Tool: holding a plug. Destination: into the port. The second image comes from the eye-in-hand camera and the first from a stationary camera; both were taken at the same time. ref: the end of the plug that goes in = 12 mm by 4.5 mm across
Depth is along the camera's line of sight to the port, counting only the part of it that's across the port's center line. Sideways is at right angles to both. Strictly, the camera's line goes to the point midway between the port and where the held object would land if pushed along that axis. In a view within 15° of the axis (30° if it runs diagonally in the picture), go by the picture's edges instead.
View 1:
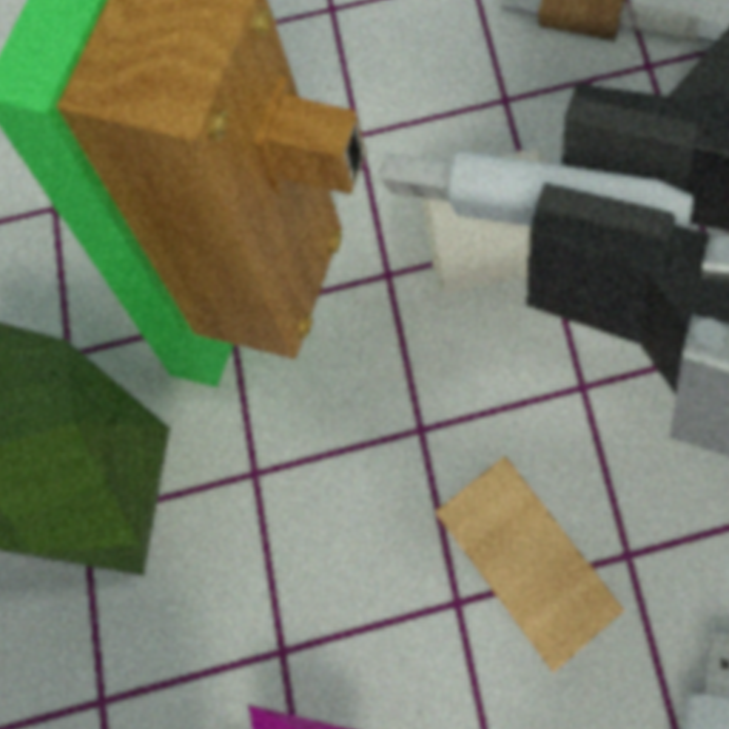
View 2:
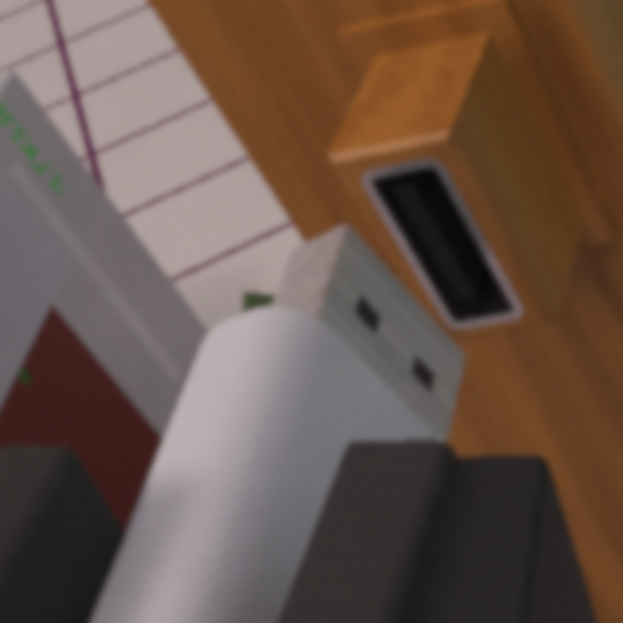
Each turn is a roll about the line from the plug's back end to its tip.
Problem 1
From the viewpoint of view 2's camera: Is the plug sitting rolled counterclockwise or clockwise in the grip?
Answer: Counterclockwise
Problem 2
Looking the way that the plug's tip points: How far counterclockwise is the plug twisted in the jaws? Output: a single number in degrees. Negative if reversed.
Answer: +23
